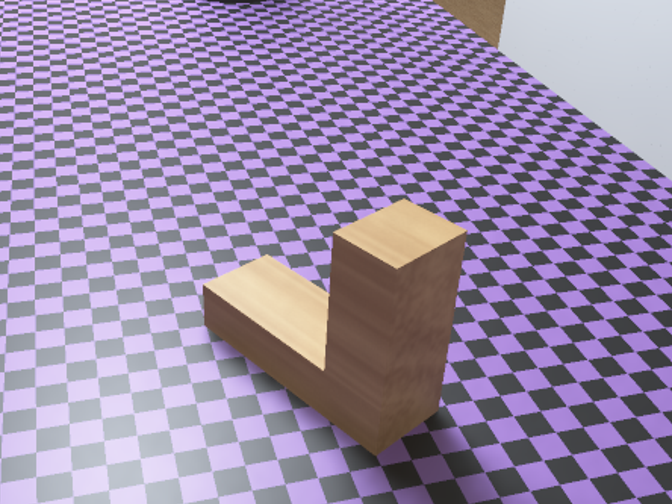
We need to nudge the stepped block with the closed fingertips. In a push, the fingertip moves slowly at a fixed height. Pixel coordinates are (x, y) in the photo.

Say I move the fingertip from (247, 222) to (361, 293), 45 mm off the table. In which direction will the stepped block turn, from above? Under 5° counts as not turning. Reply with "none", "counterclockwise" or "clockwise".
counterclockwise
